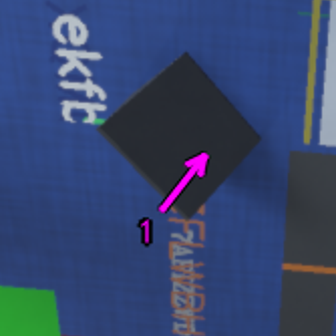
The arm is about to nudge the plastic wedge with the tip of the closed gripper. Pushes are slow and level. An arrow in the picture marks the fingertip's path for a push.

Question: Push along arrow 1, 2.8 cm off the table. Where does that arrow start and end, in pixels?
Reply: From [162, 209] to [204, 156]

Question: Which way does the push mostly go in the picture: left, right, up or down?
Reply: up

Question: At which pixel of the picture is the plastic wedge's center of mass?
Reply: [182, 134]

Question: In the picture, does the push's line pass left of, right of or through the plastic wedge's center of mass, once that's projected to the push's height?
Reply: Right of it

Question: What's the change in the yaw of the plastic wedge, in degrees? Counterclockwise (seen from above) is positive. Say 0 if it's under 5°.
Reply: 43
